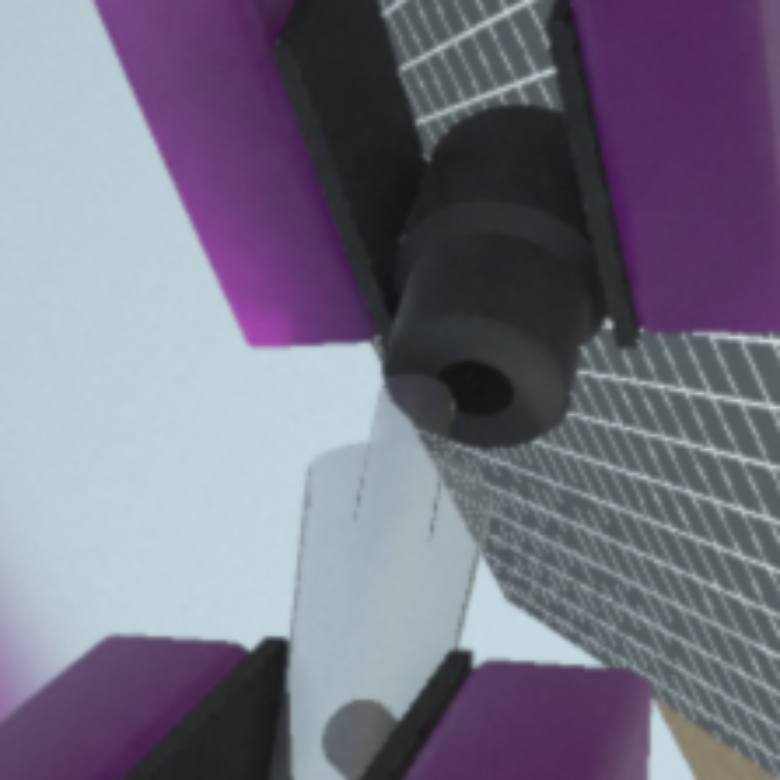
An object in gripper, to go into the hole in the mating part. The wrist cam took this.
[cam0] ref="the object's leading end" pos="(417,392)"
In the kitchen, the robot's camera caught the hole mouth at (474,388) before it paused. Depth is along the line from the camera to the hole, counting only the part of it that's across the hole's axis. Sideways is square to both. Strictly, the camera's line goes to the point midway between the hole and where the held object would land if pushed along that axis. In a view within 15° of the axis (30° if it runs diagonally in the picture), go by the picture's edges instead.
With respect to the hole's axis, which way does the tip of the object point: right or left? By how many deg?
Left, 4°
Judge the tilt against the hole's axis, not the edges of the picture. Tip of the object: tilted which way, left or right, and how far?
4° to the left
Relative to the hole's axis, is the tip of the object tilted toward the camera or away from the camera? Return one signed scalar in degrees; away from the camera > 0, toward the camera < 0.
-11
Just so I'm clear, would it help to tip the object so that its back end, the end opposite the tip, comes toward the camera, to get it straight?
Yes
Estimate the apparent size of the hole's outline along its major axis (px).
80 px
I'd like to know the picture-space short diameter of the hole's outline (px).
54 px
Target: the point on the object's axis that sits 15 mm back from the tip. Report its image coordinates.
(383,581)
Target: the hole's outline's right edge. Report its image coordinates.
(513,398)
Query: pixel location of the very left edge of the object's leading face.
(384,385)
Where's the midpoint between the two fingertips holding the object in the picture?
(371,754)
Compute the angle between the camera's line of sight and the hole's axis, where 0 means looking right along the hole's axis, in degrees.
49°
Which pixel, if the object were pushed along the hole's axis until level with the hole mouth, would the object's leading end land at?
(419,385)
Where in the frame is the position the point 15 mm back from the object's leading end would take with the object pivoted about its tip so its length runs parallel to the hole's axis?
(371,558)
